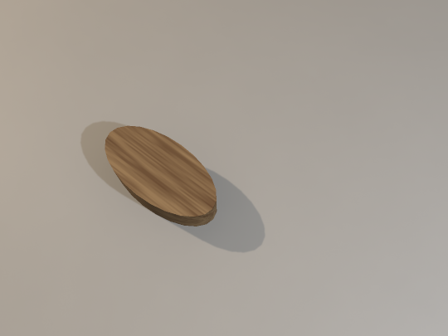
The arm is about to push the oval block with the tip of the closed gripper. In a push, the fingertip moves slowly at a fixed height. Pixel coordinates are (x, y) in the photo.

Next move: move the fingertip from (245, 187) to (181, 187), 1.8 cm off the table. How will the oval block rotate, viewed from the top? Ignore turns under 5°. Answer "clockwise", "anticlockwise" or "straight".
clockwise
